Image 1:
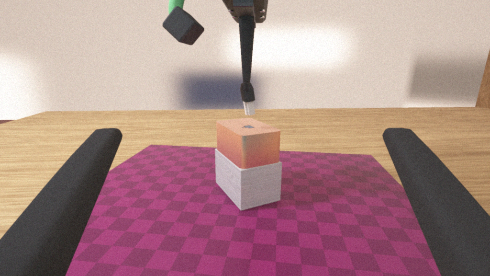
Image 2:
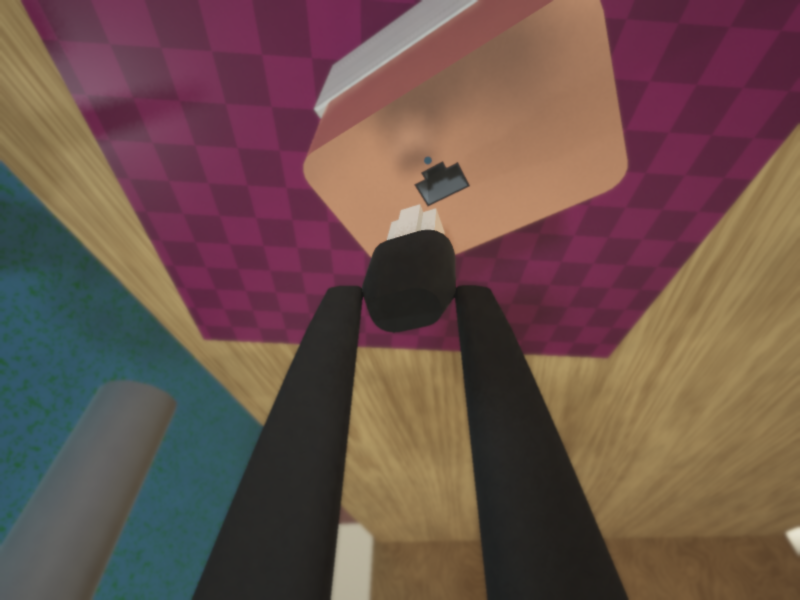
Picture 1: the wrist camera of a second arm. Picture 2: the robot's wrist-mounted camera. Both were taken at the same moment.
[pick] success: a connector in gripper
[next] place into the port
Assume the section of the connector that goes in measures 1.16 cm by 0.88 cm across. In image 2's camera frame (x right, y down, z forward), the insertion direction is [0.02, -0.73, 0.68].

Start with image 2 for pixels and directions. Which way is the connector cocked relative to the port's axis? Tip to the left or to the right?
Right
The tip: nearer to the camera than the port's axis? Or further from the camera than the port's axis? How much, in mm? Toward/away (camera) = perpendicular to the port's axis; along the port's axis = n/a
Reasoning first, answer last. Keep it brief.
Image 2: tip at (418, 226), port at (442, 185)
Image 1: tip at (250, 113), port at (249, 126)
Let g be the gap along the axis, d the offset away from image 2's camera, and s the offset to the right in image 2
s ≈ -7.0 mm
In image 2 it looks 8.9 mm out along the axis: 0.51 g + 0.86 d + 0.05 s = 8.9
In image 1 it looks 14.2 mm out along the axis: 0.97 g + 0.02 d + 0.24 s = 14.2
Solving: g = 16.3 mm, d = 1.1 mm
So: 1.1 mm further
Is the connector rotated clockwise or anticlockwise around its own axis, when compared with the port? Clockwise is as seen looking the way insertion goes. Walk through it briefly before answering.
Across its tip, its midline runs from (396, 232) to (440, 219)
Matched to the port, that would run from (398, 235) to (439, 216)
So it's rolled about 9° clockwise
So: Clockwise
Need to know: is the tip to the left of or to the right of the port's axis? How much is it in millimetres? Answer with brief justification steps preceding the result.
Tip at (418, 226), port at (442, 185)
Gap along the axis ≈ 16.4 mm
Pushed straight in, it lands at (417, 191)
Its miss has a component of 25.3 px to the left
Scale that way ≈ 3.63 px/mm
Offset = 25.3 / 3.63 = 7.0 mm
So: 7.0 mm left
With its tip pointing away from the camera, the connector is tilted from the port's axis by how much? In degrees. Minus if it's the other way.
10
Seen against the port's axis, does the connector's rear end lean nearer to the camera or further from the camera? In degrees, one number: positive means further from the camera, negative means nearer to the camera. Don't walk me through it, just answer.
-10
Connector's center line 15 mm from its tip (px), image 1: (248, 100)
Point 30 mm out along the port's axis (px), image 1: (249, 100)
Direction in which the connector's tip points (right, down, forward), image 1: [0.16, 0.92, 0.35]
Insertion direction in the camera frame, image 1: [-0.01, 0.96, 0.28]
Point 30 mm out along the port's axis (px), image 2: (450, 256)
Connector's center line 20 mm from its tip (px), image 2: (411, 270)
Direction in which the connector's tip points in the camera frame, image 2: [0.11, -0.61, 0.78]
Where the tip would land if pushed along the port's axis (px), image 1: (250, 128)
